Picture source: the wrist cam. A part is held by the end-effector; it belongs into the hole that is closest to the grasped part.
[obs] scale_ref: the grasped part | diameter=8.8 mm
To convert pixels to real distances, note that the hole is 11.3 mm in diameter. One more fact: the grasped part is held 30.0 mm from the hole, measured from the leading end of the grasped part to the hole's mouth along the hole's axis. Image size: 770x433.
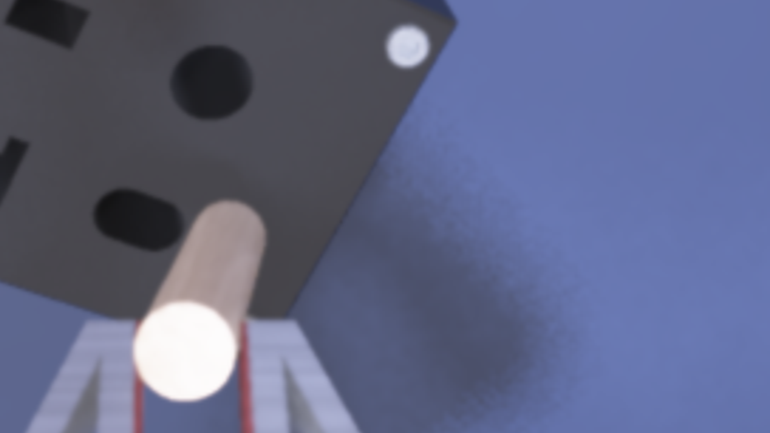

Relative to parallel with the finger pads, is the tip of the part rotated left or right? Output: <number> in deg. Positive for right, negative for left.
+6
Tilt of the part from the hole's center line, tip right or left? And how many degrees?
Right, 6°
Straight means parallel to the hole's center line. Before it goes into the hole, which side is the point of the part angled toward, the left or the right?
It's angled toward the right.
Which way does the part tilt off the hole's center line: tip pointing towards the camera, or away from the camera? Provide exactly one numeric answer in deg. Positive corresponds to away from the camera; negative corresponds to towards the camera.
+23
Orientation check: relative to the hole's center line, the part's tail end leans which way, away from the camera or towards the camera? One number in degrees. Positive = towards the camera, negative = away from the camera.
+23
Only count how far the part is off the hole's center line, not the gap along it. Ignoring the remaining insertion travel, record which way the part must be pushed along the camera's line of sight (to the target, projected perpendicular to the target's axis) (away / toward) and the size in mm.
Toward, 5.5 mm
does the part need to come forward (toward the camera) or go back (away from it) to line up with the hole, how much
forward, 5.5 mm
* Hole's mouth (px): [212, 83]
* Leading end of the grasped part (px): [228, 237]
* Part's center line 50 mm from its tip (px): [193, 328]
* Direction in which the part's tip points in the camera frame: [-0.04, -0.19, 0.98]
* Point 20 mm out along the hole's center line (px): [232, 153]
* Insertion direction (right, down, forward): [-0.23, -0.52, 0.82]
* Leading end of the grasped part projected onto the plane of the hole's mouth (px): [198, 124]
